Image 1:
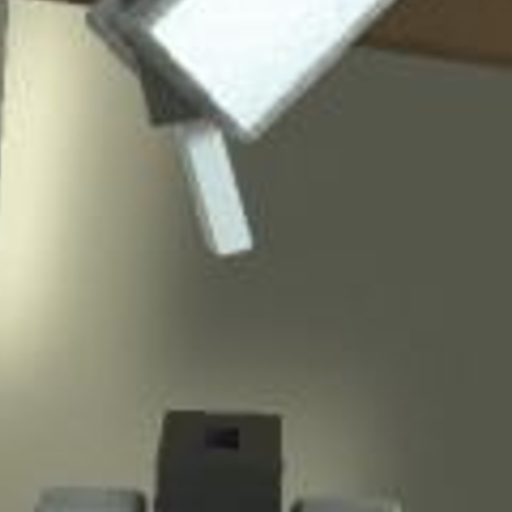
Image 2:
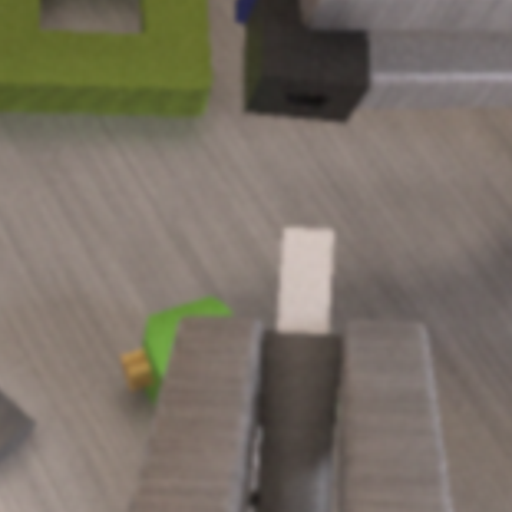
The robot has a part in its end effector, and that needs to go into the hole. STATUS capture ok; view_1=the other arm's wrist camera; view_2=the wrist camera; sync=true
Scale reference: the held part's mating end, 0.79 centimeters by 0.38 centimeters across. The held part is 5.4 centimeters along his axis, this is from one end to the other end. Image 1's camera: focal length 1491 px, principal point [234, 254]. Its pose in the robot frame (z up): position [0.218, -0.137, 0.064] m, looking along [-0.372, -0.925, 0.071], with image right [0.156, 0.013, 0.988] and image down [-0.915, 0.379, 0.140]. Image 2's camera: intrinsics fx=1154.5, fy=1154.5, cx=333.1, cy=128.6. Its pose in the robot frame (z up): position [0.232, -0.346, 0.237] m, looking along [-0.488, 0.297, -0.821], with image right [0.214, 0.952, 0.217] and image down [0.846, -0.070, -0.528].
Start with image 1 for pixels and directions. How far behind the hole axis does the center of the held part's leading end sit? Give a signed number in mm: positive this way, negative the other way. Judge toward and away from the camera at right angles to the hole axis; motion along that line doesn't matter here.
0.0

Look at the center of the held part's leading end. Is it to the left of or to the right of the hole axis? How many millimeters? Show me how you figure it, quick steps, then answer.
Leading end at [229, 247], hole at [221, 437]
Gap along the axis ≈ 23.3 mm
Pushed straight in, it lands at [222, 437]
Its miss has a component of 1.1 px to the right
Scale that way ≈ 8.42 px/mm
Offset = 1.1 / 8.42 = 0.1 mm
Answer: 0.1 mm right

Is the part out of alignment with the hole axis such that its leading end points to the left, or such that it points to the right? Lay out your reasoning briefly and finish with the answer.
Leading end at [229, 247]
10 mm back along its center line: [206, 165]
If it were straight, that would be at [232, 162]
The difference has a component of 26.1 px to the left
At about 8.78 px/mm, that's 26.1 / 8.78 = 3.0 mm
Its rear end leans asin(3.0 / 10) = 17° that way, so its leading end points to the right
Answer: right

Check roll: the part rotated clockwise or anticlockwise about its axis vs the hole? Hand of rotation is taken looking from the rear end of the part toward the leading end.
anticlockwise

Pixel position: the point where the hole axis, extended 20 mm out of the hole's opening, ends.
[227, 275]

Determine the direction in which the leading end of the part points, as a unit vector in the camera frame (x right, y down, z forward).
[0.26, 0.94, 0.21]

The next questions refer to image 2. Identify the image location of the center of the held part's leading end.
[308, 229]

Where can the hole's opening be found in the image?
[306, 100]

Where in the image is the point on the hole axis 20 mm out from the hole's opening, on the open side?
[308, 210]

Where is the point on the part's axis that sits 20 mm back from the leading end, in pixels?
[301, 356]

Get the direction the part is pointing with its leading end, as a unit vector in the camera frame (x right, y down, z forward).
[0.05, -0.99, 0.15]

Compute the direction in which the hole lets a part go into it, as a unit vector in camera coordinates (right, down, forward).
[-0.03, -0.90, 0.43]

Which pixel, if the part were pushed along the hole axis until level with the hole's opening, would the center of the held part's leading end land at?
[306, 100]
